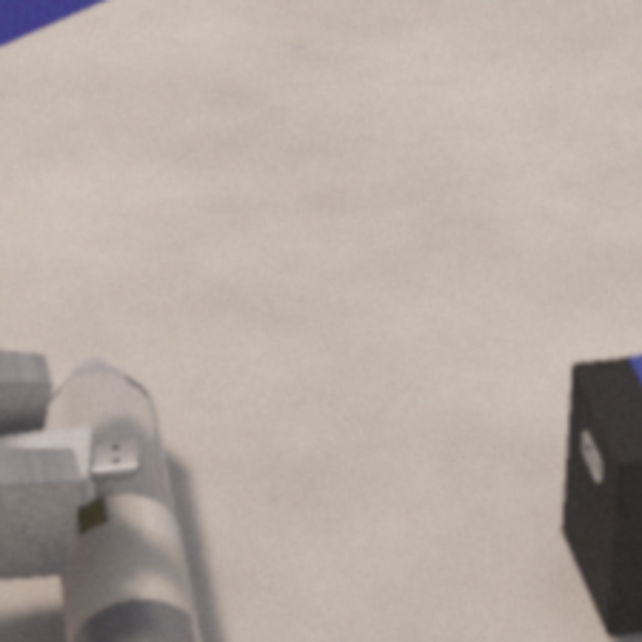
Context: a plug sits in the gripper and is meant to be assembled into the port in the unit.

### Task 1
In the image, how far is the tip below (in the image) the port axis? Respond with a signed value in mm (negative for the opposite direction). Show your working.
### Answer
Tip at (140,458), port at (592,456)
Gap along the axis ≈ 68.2 mm
Pushed straight in, it lands at (574,409)
Its miss has a component of 49.1 px up in the image
Scale that way ≈ 6.1 px/mm
Offset = 49.1 / 6.1 = 8.0 mm
Answer: -8.0
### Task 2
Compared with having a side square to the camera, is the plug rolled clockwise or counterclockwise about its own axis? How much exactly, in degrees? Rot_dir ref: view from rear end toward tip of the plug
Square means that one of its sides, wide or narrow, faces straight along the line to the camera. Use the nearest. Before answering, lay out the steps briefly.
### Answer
Across its tip, its midline runs from (139,451) to (141,464)
Square to the camera, that would run from (139,450) to (141,466)
So it's rolled about 36° clockwise
Answer: 36° clockwise
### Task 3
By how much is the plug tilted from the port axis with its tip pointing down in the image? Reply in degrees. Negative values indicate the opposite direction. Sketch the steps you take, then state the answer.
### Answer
Tip at (140,458)
10 mm back along its center line: (71,466)
If it were straight, that would be at (70,466)
The difference has a component of 0.3 px down in the image
At about 6.59 px/mm, that's 0.3 / 6.59 = 0.0 mm
Its rear end leans asin(0.0 / 10) = 0° that way
Answer: 0
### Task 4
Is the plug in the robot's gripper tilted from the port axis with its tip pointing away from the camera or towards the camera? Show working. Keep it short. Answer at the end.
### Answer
If it were straight, the plug would be seen about 87° from end-on
It's seen about 96° from end-on
Its rear end leans 96 - 87 = 9° away from the camera, so its tip points towards the camera
Answer: Towards
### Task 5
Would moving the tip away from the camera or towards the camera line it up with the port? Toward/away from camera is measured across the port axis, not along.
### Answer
Towards
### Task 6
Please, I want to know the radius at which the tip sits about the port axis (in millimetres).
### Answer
11.5
